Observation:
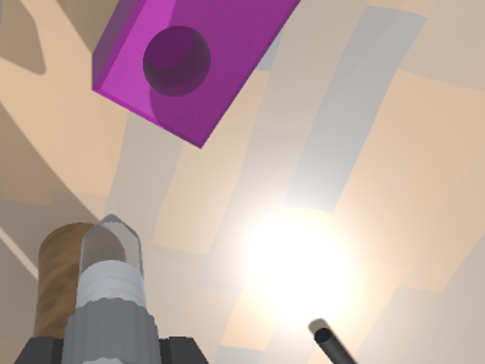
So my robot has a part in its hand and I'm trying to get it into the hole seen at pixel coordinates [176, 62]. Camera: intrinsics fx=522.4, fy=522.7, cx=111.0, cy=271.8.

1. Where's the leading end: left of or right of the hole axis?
left

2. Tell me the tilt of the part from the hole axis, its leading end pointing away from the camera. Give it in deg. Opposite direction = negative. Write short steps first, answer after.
Leading end at [111, 220]
30 mm back along its center line: [111, 301]
If it were straight, that would be at [115, 298]
The difference has a component of 1.8 px away from the camera
At about 4.18 px/mm, that's 1.8 / 4.18 = 0.4 mm
Its tail end leans asin(0.4 / 30) = 1° that way, so its leading end points toward the camera
Answer: -1

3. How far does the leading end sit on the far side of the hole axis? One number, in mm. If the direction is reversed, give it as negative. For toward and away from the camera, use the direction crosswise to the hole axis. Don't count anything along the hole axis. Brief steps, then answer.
Leading end at [111, 220], hole at [176, 62]
Gap along the axis ≈ 2.5 mm
Pushed straight in, it lands at [111, 214]
Its miss has a component of 134.1 px away from the camera
Scale that way ≈ 4.3 px/mm
Offset = 134.1 / 4.3 = 31.2 mm
Answer: 31.2
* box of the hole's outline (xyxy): [143, 25, 210, 96]
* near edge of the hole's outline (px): [171, 26]
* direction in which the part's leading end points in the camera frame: [0.00, -0.59, 0.80]
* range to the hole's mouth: 11.4 cm
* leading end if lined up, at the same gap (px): [178, 65]
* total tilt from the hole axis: 2°
